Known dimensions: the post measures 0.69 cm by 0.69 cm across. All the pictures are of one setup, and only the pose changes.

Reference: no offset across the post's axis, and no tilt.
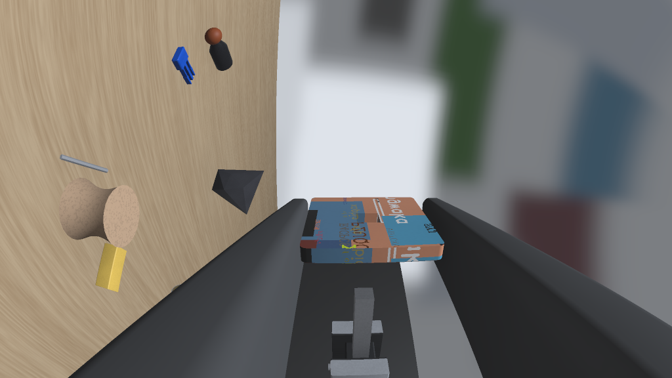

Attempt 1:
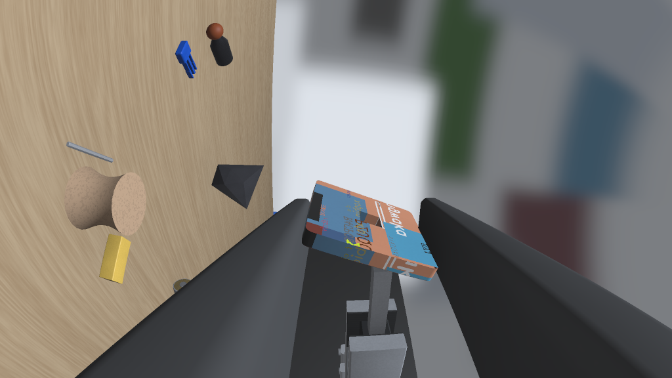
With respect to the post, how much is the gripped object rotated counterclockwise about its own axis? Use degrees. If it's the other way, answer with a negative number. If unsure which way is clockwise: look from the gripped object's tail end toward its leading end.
-1
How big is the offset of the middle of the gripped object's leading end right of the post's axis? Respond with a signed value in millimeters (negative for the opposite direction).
-6.8
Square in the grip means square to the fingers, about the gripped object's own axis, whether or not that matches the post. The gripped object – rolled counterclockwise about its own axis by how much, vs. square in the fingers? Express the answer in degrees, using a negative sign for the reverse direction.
0
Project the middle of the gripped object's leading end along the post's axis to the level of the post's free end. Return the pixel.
(362, 278)
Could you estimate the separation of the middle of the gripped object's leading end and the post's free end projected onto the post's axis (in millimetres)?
18.9 mm

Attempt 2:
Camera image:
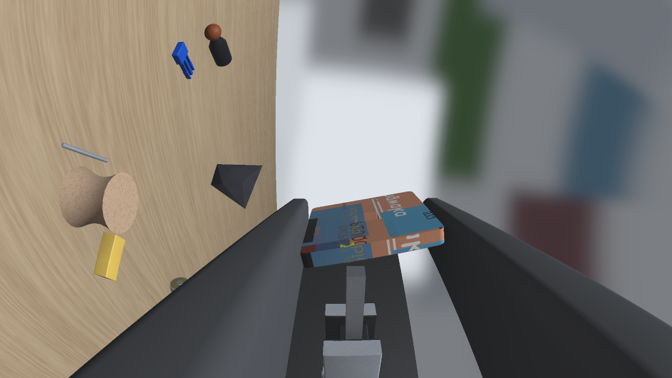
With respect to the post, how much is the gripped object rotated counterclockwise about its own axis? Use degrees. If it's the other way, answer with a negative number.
0
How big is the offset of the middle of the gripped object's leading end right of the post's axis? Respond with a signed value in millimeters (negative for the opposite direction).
3.9
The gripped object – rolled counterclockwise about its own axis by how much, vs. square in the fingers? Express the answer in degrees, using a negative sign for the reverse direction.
0
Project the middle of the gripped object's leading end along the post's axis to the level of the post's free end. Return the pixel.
(366, 278)
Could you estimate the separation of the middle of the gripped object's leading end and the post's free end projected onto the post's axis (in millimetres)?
19.5 mm

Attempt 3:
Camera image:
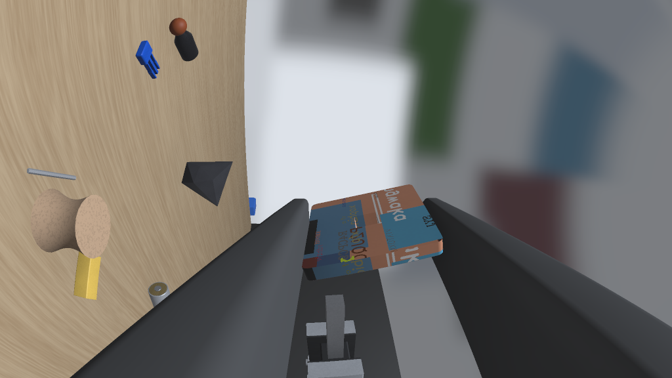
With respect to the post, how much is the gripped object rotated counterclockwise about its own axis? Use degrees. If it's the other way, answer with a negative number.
-6
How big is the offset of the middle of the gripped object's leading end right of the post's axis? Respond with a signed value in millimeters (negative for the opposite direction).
11.1
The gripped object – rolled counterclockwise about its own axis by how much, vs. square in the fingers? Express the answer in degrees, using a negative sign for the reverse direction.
0
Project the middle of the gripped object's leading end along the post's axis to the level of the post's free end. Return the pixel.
(363, 298)
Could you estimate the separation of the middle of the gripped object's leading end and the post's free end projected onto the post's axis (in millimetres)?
30.3 mm

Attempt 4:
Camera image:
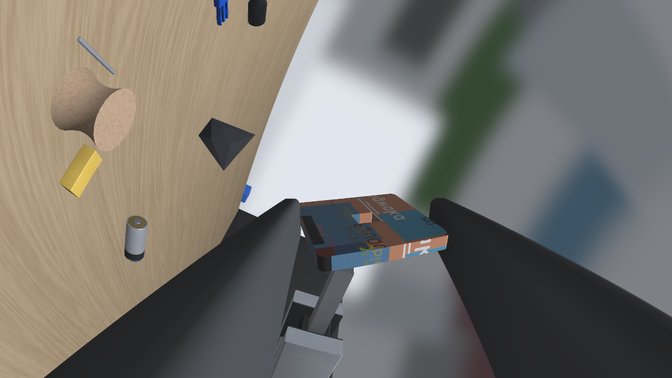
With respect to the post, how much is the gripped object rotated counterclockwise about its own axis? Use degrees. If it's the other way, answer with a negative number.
16
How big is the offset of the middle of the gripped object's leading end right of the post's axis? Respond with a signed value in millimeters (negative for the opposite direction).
1.3
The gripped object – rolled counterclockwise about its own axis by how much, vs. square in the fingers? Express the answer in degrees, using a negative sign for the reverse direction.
16
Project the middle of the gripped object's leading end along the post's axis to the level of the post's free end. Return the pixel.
(345, 273)
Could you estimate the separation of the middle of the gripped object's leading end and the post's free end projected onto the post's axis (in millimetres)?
17.8 mm

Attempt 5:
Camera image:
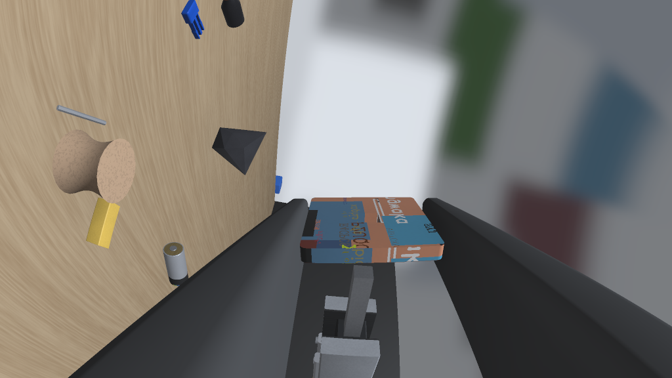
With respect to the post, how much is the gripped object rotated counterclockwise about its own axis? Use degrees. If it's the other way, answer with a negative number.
1
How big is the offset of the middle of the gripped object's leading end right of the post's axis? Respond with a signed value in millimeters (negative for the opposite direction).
-1.2
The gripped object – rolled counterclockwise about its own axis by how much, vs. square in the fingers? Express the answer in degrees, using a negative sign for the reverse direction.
0
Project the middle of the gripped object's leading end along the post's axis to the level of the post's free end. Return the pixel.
(360, 269)
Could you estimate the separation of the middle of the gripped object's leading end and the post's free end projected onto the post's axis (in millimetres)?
16.3 mm

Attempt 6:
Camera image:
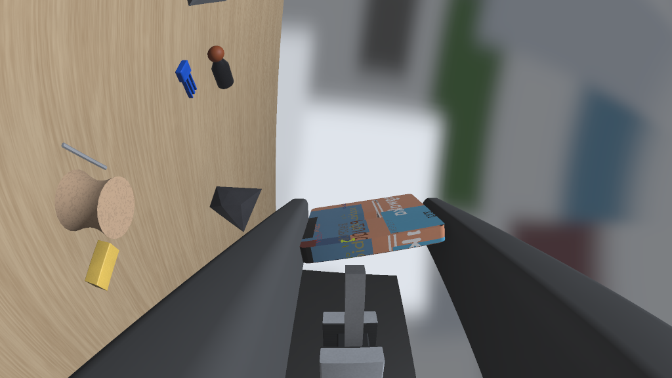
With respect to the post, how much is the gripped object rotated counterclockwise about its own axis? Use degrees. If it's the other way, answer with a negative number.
0
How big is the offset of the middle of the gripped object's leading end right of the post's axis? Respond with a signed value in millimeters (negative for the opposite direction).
4.2
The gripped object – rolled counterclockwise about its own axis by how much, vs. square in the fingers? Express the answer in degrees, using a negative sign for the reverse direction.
0
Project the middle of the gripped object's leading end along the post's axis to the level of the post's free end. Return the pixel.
(367, 271)
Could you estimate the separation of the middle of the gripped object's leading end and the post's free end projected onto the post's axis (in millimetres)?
15.4 mm

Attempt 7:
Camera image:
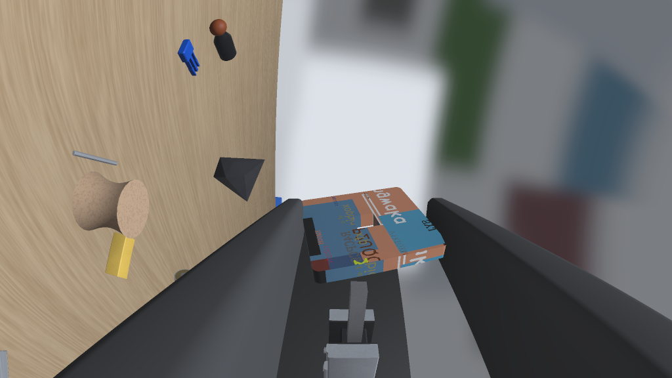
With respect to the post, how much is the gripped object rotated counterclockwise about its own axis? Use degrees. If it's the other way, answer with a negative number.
12
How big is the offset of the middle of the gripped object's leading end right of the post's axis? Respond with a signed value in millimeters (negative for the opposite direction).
0.7
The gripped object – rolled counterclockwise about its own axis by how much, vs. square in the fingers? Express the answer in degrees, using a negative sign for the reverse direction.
12
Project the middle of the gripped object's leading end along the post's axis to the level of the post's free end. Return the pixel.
(359, 305)
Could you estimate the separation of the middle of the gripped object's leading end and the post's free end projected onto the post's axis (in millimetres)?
33.1 mm
